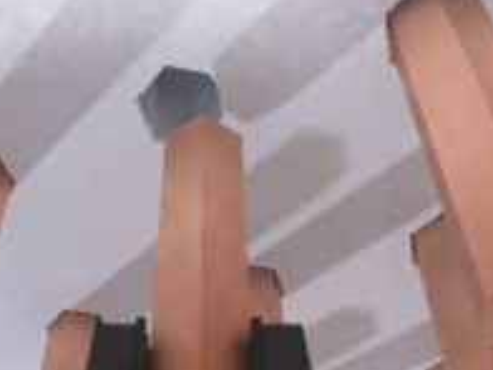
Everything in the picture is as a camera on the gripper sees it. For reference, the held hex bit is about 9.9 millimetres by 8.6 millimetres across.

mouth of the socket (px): [181, 109]
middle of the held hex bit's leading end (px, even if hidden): [203, 152]
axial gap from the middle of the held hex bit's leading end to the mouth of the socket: 6.1 mm
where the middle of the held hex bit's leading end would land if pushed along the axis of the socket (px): [203, 123]
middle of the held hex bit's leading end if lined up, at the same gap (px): [180, 138]
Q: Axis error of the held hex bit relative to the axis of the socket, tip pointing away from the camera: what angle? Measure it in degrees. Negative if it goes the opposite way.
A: 0
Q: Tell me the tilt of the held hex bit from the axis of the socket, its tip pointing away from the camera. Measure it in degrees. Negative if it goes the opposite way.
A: 0
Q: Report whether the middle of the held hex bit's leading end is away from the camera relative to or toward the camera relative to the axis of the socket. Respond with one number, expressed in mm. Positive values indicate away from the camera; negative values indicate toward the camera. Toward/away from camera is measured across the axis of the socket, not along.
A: 1.6
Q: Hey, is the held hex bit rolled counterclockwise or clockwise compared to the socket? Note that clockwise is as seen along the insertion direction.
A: clockwise
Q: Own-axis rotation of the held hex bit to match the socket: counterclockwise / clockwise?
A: counterclockwise
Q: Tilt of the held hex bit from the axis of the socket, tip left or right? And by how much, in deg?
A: 1° right
